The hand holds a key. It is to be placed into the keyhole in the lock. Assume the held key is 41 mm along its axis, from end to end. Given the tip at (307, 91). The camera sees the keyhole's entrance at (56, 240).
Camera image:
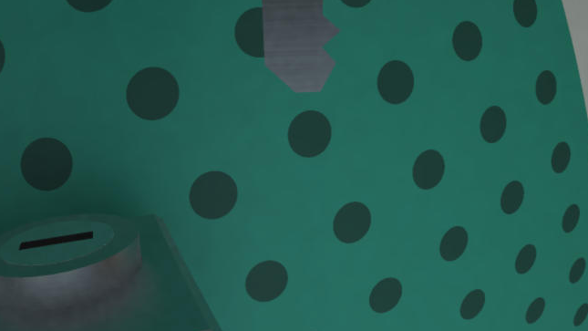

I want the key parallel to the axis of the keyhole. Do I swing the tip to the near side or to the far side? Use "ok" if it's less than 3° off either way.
ok
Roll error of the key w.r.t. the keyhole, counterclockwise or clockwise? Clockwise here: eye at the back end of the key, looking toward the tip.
Clockwise
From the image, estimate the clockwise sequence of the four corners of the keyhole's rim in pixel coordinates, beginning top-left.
(20, 242), (92, 231), (93, 238), (18, 250)
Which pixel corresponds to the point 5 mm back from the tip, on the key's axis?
(306, 44)
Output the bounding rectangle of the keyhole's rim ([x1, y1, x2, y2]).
[18, 231, 93, 250]
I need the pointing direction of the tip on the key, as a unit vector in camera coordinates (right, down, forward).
[0.04, 0.93, 0.38]
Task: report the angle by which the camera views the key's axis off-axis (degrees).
85
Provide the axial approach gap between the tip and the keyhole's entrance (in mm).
16.0
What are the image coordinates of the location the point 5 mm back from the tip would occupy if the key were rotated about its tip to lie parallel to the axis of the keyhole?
(307, 44)
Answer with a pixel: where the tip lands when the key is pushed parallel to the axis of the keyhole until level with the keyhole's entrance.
(308, 233)
